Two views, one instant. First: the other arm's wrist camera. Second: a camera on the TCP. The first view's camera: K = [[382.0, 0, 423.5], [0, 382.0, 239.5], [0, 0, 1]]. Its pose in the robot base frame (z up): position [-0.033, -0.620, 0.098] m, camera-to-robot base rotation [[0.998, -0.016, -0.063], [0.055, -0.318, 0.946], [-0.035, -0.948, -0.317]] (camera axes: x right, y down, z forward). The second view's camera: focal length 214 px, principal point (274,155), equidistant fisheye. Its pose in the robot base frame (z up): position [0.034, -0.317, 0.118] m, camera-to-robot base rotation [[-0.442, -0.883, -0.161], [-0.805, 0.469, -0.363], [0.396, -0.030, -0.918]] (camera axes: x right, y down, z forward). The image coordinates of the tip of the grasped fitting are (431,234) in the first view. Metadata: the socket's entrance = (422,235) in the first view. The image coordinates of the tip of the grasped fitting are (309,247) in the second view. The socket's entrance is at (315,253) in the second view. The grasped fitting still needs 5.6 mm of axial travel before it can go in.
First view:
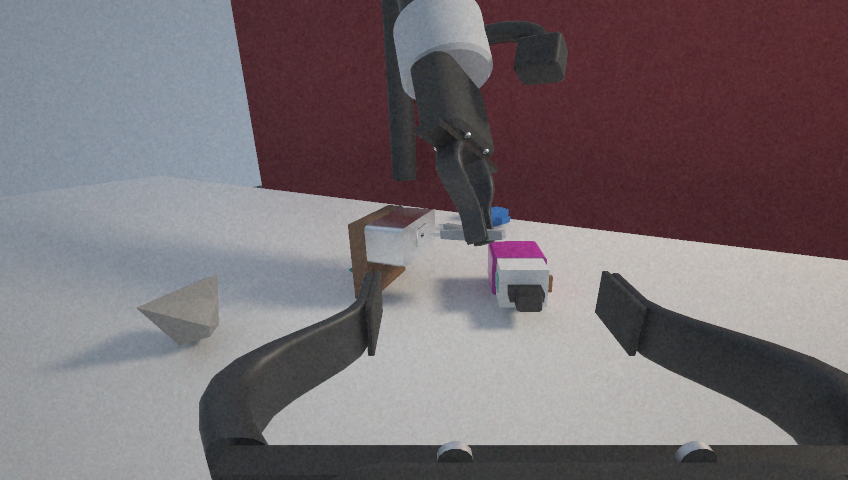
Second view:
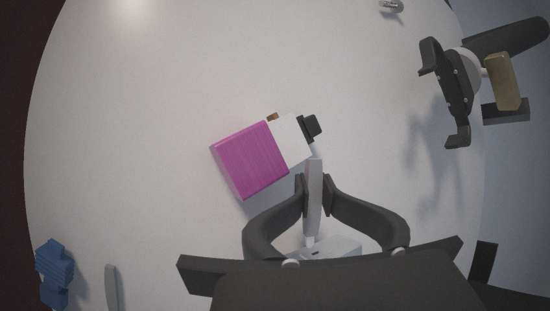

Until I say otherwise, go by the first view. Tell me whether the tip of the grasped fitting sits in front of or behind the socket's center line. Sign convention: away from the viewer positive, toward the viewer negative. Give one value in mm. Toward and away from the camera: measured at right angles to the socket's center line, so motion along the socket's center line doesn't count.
3.9
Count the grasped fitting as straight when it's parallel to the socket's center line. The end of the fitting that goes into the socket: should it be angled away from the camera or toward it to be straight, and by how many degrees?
Toward the camera, 9°
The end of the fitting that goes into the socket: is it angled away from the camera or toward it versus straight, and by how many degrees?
Away from the camera, 9°
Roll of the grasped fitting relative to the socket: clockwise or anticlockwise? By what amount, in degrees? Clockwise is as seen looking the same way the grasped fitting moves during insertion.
Unclear from this view: somewhere between 13 deg clockwise and 20 deg anticlockwise. I'd look again from closer, or from another side.
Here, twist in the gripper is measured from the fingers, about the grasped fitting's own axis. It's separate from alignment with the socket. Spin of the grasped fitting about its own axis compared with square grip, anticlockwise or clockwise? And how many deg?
Hard to tell from this view: somewhere between 3 deg anticlockwise and 36 deg anticlockwise. I'd look again from closer, or from another side.
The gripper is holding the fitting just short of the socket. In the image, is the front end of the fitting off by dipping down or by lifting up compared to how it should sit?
down
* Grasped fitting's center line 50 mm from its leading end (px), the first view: (496,234)
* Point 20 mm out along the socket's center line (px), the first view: (448,237)
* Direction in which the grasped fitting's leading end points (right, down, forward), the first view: [-0.86, -0.02, 0.51]
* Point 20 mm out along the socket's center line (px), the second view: (312,224)
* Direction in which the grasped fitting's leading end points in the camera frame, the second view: [-0.01, 1.00, 0.09]
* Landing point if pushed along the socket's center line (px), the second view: (310,255)
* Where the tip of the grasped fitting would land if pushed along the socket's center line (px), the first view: (424,233)
